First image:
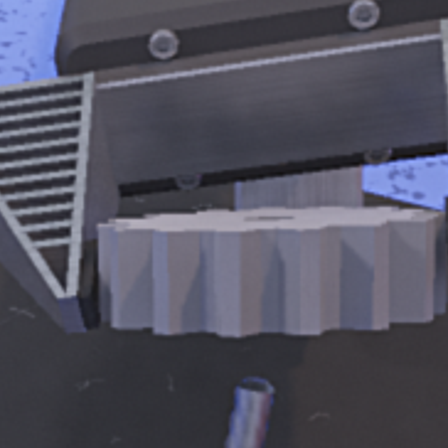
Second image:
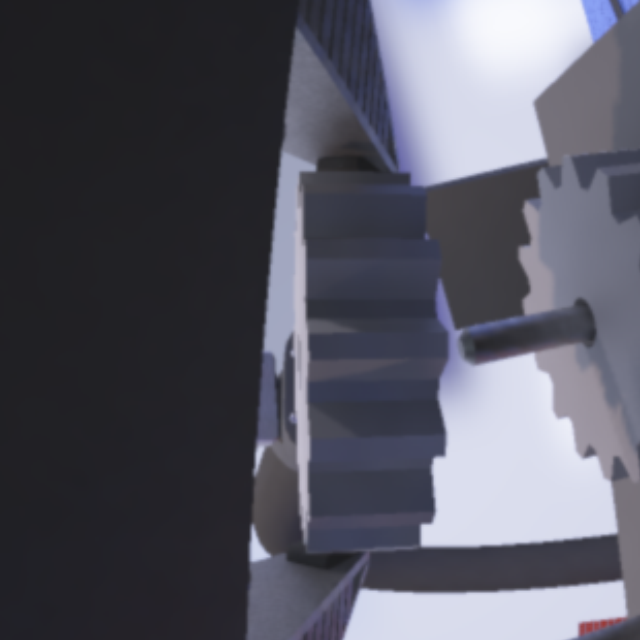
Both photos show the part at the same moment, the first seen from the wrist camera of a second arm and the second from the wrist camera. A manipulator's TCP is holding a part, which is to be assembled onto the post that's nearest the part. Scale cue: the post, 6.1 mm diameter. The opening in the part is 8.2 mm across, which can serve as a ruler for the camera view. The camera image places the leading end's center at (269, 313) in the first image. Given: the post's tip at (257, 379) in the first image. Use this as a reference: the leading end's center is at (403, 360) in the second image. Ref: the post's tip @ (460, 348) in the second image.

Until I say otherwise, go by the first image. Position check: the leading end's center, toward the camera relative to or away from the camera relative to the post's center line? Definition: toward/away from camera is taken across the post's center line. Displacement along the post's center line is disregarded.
away
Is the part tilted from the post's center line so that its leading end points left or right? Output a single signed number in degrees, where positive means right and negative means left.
11
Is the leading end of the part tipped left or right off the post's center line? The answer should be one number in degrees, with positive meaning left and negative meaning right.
-11
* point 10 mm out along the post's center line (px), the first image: (269, 317)
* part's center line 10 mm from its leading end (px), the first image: (269, 250)
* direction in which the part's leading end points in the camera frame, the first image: [0.04, 0.98, 0.21]
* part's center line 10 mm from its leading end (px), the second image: (334, 361)
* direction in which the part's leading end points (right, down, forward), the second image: [0.99, -0.02, 0.12]
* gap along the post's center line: 10 mm
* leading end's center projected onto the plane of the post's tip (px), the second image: (468, 346)
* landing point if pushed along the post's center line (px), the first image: (258, 374)
